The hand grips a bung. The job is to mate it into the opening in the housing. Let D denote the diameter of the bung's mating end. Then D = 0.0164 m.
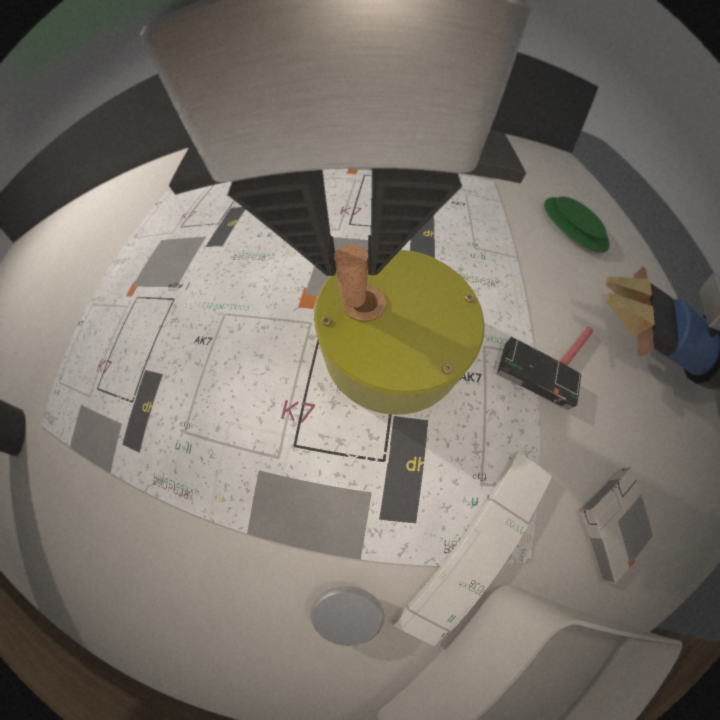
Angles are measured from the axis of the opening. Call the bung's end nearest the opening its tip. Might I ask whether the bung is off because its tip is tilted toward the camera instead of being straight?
Yes
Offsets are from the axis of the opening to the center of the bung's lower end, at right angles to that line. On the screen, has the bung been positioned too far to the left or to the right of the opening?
It has been positioned too far to the left.
